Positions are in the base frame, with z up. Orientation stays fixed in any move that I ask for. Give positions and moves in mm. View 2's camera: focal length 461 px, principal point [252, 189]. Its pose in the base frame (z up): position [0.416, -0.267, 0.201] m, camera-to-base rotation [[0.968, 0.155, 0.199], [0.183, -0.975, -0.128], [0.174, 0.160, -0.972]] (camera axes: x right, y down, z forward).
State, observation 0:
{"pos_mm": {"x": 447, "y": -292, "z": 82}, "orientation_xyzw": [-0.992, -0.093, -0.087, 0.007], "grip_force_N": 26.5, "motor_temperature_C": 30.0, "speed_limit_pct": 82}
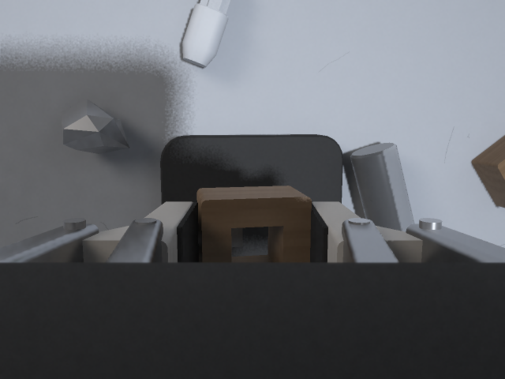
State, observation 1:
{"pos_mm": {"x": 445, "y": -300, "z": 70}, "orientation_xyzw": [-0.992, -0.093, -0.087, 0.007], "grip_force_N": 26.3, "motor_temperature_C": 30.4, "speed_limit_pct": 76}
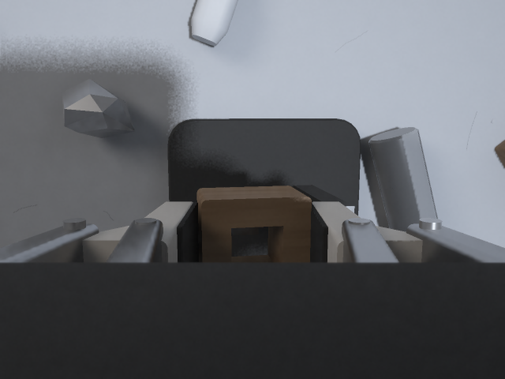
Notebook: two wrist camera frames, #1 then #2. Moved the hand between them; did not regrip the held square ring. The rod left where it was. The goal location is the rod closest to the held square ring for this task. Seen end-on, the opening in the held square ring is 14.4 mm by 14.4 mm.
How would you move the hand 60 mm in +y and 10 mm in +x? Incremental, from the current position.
{"x": 10, "y": 60, "z": 0}
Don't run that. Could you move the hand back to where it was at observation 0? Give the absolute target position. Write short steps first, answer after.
Now at {"x": 445, "y": -300, "z": 70}
Move by {"x": 2, "y": 8, "z": 12}
x: 445 + 2 = 447
y: -300 + 8 = -292
z: 70 + 12 = 82
Final answer: {"x": 447, "y": -292, "z": 82}
